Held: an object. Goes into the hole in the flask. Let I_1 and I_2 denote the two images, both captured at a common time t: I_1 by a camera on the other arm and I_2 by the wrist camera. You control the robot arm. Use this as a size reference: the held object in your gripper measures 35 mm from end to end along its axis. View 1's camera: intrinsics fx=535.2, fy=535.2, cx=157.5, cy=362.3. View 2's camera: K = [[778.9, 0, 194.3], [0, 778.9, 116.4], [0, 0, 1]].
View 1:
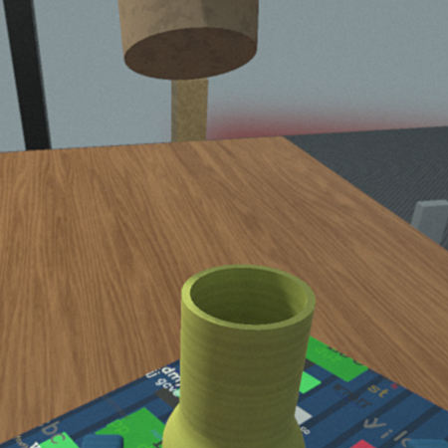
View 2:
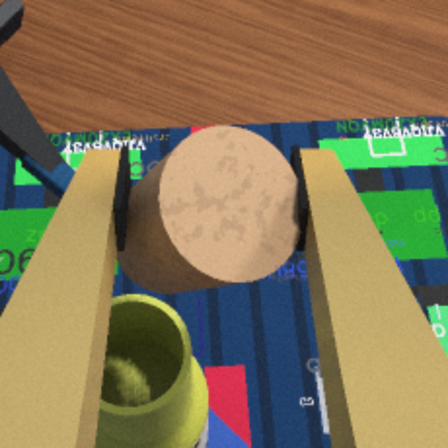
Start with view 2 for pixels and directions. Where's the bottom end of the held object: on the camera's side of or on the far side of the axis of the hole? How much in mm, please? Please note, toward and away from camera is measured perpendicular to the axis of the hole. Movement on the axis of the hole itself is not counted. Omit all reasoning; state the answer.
far side, 8.6 mm
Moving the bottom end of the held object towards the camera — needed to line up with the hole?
yes
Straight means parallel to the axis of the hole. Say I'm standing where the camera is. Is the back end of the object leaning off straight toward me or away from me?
Toward
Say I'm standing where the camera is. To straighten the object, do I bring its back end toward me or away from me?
Away
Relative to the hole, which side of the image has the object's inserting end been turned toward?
Left
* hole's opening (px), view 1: [247, 293]
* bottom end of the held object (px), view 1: [190, 56]
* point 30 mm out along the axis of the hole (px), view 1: [260, 168]
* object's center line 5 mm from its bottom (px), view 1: [189, 28]
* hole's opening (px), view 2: [131, 352]
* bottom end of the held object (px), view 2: [166, 235]
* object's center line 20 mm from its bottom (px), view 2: [201, 217]
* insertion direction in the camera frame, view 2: [0.01, 0.55, 0.84]
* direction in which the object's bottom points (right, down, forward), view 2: [-0.38, 0.31, 0.87]
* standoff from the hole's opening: 50.5 mm
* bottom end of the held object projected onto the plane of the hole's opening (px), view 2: [172, 312]
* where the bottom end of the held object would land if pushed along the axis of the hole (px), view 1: [185, 288]
